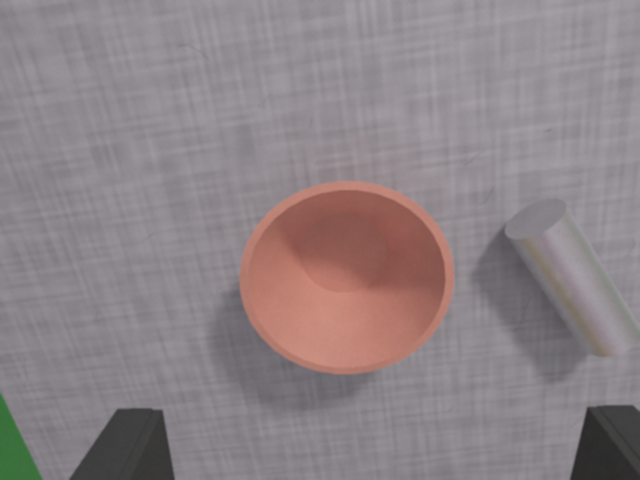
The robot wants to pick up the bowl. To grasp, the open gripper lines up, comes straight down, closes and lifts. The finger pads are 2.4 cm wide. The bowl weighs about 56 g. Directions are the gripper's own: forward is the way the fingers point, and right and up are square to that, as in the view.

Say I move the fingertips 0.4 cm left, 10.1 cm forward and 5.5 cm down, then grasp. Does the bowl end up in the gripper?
No

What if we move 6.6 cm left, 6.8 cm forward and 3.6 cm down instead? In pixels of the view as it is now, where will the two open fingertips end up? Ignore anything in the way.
(75, 387) and (314, 385)

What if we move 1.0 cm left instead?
(128, 446) and (534, 444)
